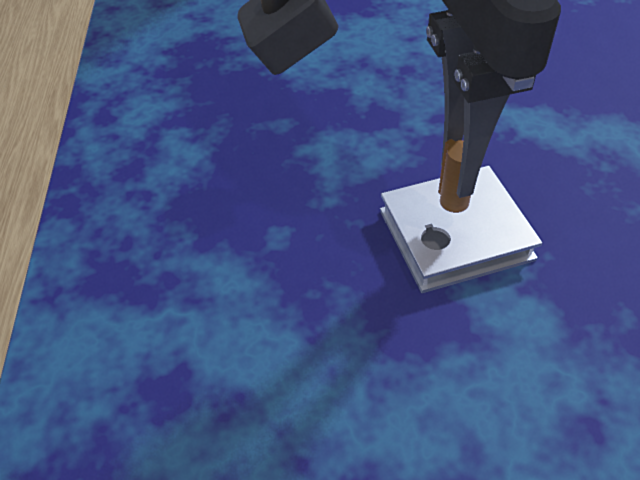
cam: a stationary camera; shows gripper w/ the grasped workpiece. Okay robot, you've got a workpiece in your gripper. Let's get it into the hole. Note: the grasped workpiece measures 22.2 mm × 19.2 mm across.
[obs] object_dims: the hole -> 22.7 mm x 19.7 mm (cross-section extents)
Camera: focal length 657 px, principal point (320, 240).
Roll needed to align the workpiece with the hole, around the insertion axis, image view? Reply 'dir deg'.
cw 21
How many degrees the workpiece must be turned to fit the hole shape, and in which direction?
21° clockwise
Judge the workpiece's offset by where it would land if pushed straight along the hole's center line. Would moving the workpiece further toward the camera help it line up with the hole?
Yes
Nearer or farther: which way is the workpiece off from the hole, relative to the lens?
Farther
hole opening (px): (435, 238)
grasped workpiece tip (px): (454, 201)
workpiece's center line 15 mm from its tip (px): (457, 185)
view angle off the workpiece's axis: 43°
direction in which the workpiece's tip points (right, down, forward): [0.04, 0.64, 0.77]
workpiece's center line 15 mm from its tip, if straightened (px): (457, 185)
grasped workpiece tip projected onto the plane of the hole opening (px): (450, 224)
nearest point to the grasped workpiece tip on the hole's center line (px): (439, 215)
